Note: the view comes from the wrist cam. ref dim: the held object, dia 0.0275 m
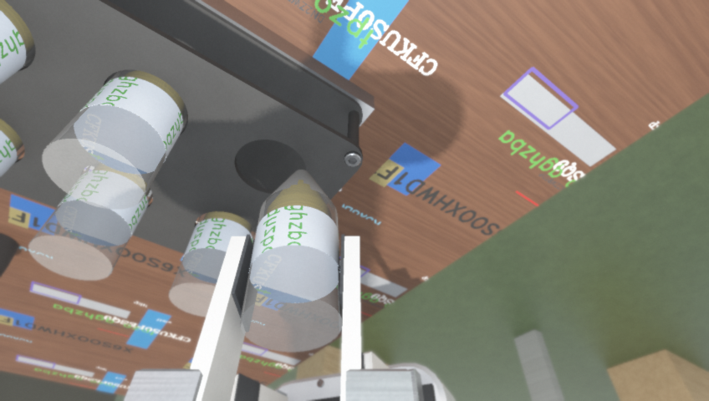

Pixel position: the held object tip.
(301, 176)
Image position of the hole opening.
(270, 168)
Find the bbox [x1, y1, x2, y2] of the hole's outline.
[234, 139, 305, 193]
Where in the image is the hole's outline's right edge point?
(305, 176)
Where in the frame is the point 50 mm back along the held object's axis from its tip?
(295, 273)
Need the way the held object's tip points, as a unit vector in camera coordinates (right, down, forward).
[-0.07, -0.64, 0.76]
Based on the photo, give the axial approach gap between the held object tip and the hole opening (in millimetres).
4 mm
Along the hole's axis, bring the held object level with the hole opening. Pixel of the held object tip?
(302, 170)
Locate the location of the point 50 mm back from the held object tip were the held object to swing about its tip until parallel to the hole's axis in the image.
(284, 281)
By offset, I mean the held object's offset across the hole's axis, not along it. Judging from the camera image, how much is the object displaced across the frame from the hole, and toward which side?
13 mm toward the right
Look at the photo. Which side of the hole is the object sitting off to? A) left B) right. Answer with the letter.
B
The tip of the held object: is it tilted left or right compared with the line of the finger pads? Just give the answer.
Left
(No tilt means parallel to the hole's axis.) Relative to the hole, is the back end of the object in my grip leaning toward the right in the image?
Yes
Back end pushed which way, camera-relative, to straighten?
Away from the camera.
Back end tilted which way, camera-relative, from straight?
Toward the camera.
